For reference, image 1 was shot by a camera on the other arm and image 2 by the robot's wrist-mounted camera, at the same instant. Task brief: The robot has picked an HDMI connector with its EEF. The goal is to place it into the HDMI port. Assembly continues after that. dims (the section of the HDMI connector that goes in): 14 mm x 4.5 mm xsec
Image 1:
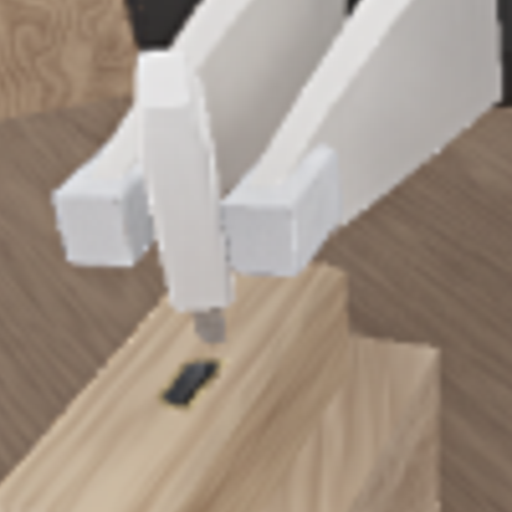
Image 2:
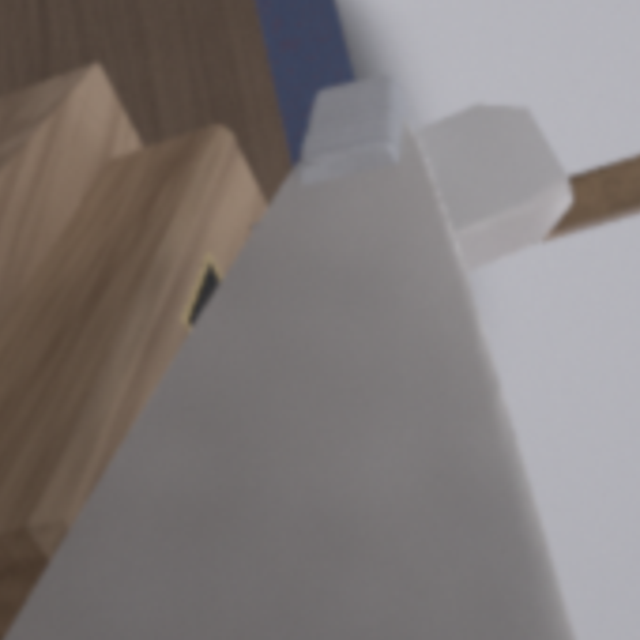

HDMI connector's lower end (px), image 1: [209, 316]
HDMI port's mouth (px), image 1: [189, 382]
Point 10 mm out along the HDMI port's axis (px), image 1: [182, 326]
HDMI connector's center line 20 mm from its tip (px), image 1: [188, 208]
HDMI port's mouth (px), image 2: [206, 303]
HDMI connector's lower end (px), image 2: [265, 273]
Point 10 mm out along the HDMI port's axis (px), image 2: [273, 283]
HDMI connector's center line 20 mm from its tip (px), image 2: [404, 214]
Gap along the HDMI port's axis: 10.8 mm
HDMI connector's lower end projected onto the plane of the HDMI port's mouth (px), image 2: [191, 296]
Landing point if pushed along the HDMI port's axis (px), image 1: [216, 376]
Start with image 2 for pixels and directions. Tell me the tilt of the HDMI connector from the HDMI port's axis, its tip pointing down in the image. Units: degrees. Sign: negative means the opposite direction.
6
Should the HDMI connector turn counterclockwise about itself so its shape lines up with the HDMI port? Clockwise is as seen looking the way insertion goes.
No
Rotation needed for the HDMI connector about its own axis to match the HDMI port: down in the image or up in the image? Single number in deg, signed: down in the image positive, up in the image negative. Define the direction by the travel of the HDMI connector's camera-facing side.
-24
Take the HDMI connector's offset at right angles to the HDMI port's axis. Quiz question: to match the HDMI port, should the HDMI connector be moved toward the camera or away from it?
Away from it
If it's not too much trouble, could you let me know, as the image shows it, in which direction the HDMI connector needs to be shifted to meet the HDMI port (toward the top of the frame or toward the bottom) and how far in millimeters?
Toward the bottom of the frame, 1.5 mm
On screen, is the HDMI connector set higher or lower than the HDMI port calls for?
higher
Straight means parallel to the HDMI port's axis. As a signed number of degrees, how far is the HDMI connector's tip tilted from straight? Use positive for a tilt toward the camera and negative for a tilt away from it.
+9°
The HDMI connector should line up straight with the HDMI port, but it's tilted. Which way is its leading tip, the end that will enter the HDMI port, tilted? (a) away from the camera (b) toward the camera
b
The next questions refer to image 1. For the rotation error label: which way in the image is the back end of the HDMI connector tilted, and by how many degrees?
Left, 4°
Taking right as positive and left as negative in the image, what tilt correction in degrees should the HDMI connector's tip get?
-4°
